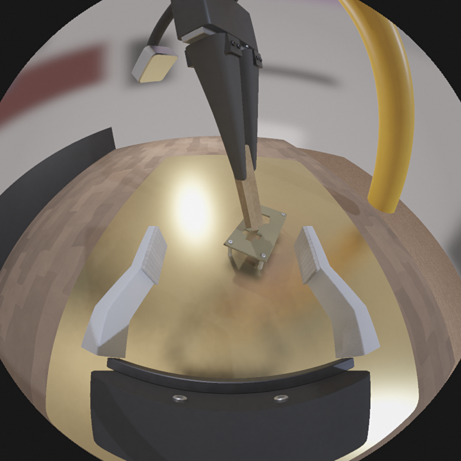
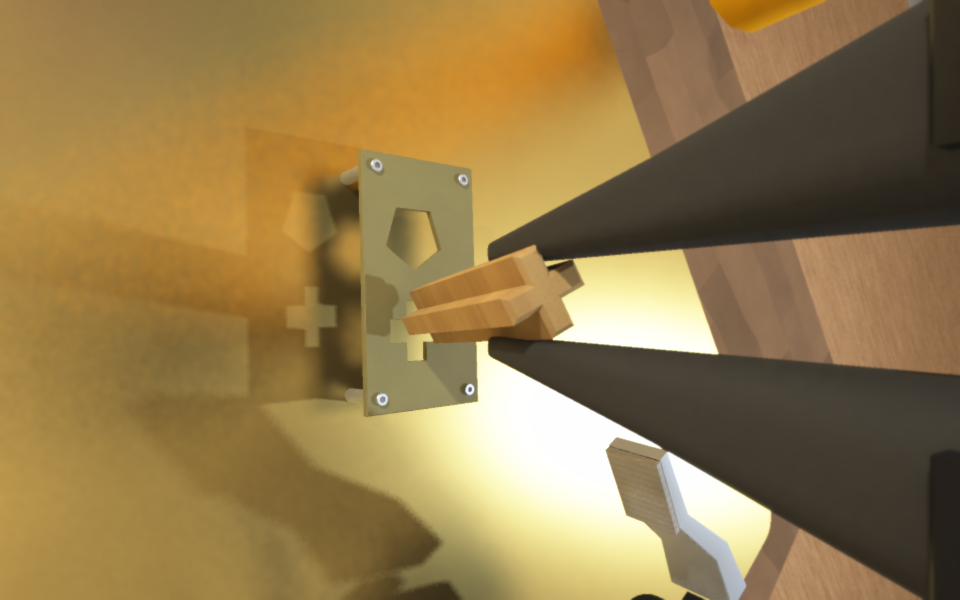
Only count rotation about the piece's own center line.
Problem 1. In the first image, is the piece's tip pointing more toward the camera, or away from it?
Away
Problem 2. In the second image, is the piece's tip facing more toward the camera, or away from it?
Away
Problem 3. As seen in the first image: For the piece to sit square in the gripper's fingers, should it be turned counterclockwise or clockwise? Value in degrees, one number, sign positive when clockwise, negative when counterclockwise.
+26.5
